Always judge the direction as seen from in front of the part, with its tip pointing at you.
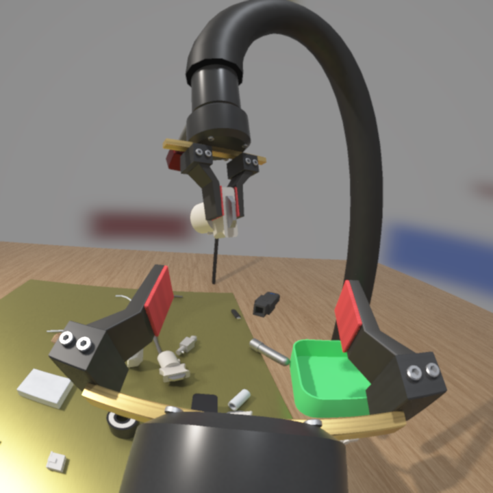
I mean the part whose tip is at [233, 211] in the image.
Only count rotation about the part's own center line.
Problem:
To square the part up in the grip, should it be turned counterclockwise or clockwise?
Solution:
Clockwise
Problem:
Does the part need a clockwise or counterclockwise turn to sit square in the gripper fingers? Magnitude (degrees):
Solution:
4 degrees clockwise
